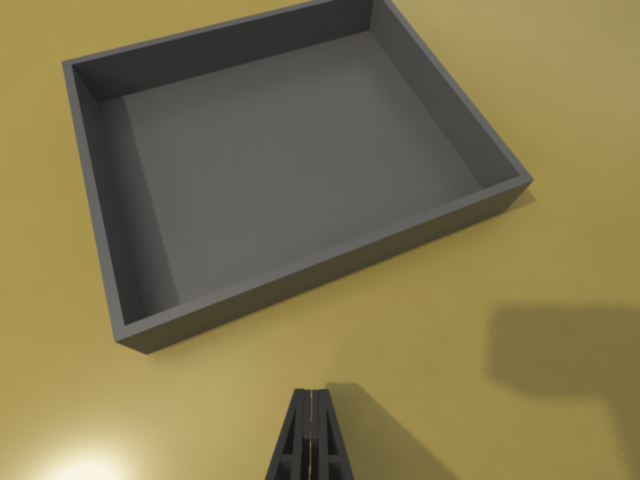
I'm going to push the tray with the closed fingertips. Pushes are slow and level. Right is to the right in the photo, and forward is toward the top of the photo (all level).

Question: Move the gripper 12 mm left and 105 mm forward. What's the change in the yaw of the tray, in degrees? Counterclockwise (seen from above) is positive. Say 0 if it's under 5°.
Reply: 0

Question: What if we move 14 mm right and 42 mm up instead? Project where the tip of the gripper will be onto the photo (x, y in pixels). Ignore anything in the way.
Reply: (370, 405)

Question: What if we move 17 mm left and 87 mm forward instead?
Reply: (273, 191)
